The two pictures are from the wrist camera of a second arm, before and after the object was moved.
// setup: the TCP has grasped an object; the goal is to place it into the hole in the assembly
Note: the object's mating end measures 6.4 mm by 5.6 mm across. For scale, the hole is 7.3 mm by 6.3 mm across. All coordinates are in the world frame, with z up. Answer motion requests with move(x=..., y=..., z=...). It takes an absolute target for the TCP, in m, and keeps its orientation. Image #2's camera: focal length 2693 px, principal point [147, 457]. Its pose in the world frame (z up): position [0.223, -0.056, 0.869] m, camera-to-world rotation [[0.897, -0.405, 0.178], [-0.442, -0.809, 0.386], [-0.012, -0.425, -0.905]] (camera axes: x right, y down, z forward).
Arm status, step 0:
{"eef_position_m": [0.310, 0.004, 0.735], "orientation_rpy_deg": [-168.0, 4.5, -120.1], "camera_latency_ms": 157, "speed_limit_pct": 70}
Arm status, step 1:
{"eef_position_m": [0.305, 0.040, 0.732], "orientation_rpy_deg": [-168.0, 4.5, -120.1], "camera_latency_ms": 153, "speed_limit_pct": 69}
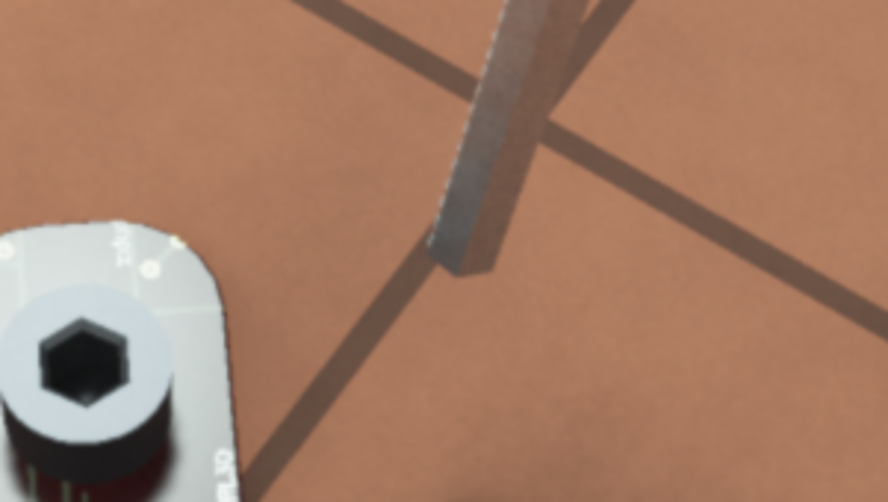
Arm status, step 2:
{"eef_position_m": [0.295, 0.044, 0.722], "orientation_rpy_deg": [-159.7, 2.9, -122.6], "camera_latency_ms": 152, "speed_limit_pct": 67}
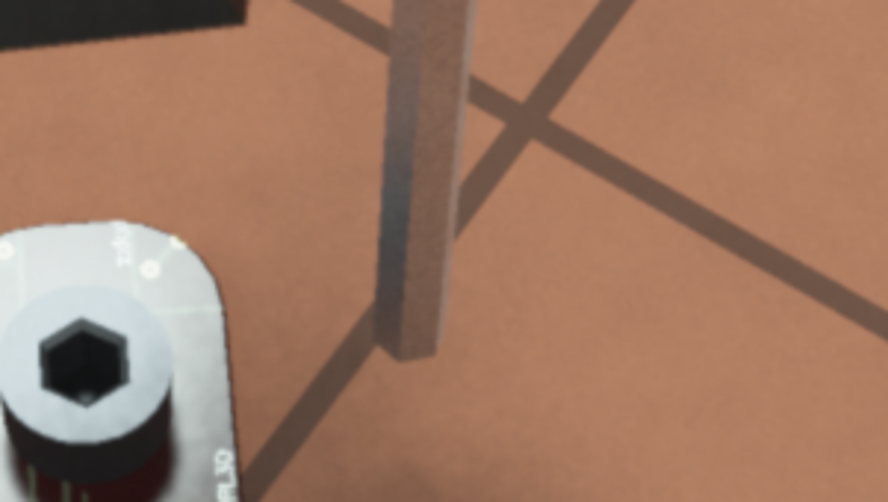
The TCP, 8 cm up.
move(x=0.295, y=0.044, z=0.802)

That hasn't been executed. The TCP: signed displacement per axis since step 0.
[-0.015, 0.040, -0.013]

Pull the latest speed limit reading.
67%
